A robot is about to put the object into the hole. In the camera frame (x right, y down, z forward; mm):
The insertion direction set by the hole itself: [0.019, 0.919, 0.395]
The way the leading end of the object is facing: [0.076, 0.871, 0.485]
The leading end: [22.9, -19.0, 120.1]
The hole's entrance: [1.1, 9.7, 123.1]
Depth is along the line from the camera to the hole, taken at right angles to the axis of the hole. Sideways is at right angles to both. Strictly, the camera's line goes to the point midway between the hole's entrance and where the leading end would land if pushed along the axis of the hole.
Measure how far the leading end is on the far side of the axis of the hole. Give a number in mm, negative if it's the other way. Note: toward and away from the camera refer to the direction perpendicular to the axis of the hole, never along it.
10.7
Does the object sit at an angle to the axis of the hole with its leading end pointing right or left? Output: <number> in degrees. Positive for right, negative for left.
3
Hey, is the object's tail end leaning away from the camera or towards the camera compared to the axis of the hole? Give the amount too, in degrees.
towards, 6°
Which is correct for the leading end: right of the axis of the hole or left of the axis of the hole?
right
